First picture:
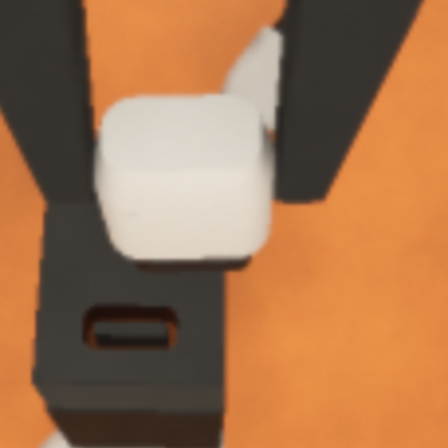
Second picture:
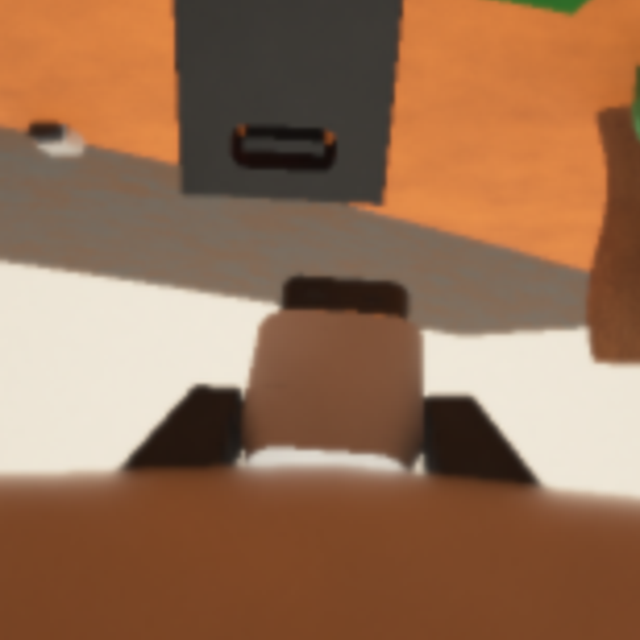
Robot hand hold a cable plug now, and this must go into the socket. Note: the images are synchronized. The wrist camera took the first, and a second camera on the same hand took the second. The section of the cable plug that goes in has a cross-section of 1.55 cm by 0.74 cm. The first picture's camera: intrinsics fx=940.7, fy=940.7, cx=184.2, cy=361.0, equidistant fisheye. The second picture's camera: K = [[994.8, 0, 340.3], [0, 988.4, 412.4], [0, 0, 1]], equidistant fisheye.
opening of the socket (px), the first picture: (130,327)
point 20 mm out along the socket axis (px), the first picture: (120,285)
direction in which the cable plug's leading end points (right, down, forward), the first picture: [0.05, 0.28, 0.96]
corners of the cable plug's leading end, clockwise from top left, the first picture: (133,222), (250,220), (252,271), (132,273)
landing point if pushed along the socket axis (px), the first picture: (193,329)
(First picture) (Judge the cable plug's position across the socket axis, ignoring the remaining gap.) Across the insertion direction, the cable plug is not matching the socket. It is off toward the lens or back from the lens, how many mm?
Toward the lens, 1.6 mm.
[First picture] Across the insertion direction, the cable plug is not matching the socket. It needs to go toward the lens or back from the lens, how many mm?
Back from the lens, 1.6 mm.
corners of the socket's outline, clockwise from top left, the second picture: (231,124), (337,129), (334,173), (231,167)
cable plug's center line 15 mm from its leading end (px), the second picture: (336,383)
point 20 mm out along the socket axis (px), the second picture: (271,223)
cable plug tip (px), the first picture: (192,246)
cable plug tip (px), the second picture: (345,300)
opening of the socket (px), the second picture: (283,148)
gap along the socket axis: 35.4 mm
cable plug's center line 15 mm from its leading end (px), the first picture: (187,195)
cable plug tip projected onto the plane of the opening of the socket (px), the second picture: (352,153)
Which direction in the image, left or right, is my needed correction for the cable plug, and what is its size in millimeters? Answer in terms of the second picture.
Left, 10.5 mm
